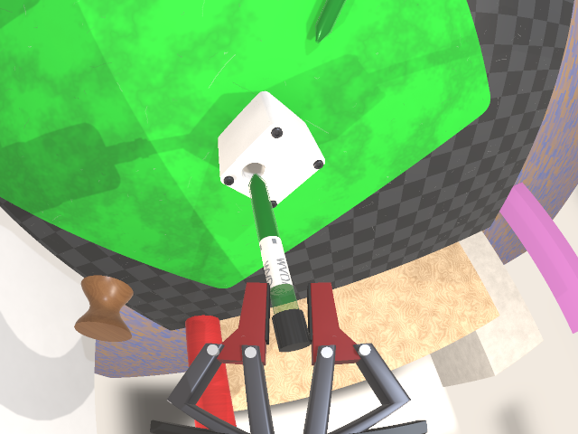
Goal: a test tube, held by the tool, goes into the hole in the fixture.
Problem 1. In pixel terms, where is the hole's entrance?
(254, 172)
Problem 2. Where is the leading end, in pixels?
(255, 174)
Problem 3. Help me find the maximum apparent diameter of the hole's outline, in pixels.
22
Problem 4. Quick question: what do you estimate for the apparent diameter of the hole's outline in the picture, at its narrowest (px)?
17
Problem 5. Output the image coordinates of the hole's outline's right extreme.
(264, 169)
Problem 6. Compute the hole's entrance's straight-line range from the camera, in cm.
18.0 cm
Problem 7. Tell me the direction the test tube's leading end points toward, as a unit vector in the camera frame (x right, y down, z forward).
[-0.22, -0.73, 0.65]
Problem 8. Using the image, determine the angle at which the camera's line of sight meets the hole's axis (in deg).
40
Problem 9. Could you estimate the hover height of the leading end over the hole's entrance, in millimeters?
3.2
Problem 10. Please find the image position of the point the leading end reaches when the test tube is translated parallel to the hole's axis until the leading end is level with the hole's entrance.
(254, 171)
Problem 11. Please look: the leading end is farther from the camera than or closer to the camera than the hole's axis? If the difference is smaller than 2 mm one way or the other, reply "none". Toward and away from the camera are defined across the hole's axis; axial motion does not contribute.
none
